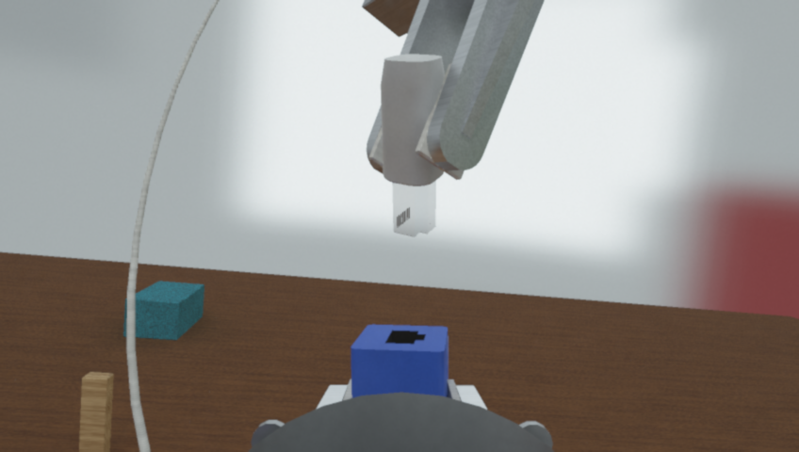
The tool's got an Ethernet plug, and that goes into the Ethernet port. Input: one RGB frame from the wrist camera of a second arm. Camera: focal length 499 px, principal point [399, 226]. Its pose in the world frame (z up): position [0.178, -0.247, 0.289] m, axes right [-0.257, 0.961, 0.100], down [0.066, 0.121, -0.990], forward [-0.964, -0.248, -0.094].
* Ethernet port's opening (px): [402, 336]
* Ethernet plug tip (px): [414, 226]
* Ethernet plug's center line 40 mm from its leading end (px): [413, 79]
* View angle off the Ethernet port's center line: 74.4 degrees
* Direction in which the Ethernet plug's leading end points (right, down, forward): [0.02, 0.90, 0.43]
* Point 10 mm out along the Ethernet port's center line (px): [402, 299]
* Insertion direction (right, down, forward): [0.01, 1.00, 0.05]
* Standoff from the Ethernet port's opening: 28 mm
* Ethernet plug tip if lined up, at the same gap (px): [401, 229]
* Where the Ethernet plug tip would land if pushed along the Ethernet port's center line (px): [414, 326]
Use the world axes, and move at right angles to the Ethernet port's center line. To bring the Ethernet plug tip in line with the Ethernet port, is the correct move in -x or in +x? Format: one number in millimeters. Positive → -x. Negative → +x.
-11
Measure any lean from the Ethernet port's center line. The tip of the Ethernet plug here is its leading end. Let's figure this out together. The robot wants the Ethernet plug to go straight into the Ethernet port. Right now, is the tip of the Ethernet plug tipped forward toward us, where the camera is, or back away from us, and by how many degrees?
Back away from us, 22.7 degrees.
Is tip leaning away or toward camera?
away
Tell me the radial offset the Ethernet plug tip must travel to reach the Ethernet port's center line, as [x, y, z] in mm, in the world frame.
[10.7, -0.7, 0.0]
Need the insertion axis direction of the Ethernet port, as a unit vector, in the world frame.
[0.01, 0.11, -0.99]
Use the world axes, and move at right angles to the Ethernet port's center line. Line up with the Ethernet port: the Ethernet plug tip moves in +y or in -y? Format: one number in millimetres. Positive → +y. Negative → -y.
-1
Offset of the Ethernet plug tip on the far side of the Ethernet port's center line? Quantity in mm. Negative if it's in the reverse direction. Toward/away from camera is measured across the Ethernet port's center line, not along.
10
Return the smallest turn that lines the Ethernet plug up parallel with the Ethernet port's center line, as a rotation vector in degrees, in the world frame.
[5, -22, -2]
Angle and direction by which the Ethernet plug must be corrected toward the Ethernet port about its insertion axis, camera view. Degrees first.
22.1° counterclockwise
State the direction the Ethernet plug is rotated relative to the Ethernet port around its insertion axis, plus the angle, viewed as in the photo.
clockwise, 22.1°
